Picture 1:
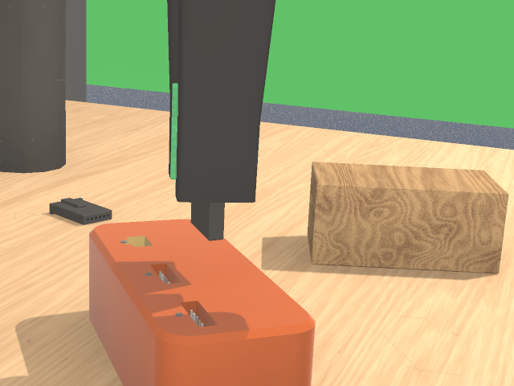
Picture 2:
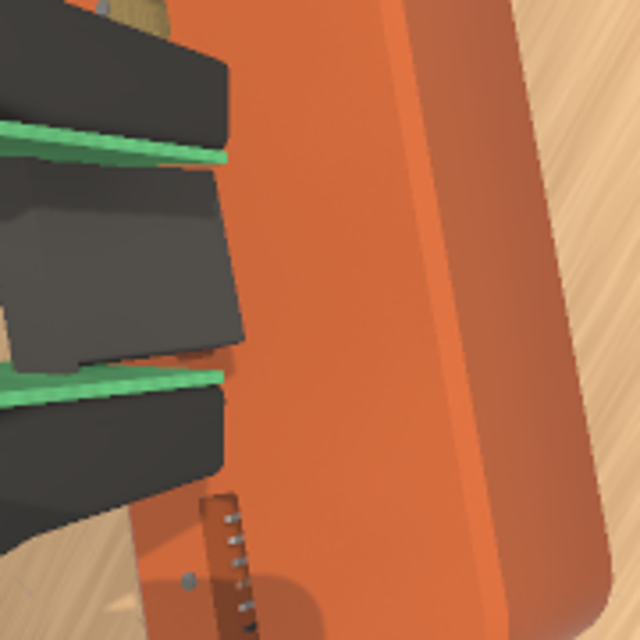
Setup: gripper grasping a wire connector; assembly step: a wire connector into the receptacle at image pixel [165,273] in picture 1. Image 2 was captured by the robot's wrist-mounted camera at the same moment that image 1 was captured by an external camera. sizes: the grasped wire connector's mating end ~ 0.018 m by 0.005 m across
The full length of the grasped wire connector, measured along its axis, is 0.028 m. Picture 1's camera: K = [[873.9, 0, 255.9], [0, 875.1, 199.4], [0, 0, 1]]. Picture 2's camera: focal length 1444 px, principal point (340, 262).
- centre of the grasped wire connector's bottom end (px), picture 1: (206, 231)
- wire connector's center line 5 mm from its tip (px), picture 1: (207, 216)
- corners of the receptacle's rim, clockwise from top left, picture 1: (149, 264), (166, 263), (182, 282), (165, 284)
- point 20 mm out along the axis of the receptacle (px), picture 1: (166, 212)
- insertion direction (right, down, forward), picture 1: [-0.05, 0.97, 0.25]
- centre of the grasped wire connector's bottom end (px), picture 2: (211, 259)
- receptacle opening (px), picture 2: (184, 279)
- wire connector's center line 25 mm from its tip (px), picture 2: (46, 266)
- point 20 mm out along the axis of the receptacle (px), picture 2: (69, 279)
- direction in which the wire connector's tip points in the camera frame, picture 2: [0.50, -0.02, 0.87]
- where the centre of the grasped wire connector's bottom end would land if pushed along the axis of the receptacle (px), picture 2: (279, 261)
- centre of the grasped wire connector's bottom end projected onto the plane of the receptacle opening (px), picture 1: (205, 270)

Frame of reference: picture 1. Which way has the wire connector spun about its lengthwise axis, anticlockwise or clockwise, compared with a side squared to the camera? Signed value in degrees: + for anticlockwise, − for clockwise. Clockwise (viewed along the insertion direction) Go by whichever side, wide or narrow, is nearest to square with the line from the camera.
19

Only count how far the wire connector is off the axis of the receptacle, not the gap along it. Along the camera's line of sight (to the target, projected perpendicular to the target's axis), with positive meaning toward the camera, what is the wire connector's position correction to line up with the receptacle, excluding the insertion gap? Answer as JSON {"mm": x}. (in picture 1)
{"mm": 3}

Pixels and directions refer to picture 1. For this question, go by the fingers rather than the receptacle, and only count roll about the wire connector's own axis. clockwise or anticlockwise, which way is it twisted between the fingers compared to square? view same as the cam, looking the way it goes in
anticlockwise

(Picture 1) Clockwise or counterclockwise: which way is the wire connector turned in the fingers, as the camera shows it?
counterclockwise

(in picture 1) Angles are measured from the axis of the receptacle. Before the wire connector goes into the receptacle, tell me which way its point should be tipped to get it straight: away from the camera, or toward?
Toward

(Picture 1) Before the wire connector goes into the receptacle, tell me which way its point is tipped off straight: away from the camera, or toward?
Away

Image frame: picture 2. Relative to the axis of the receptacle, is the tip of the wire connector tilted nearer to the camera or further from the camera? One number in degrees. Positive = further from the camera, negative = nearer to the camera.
-1
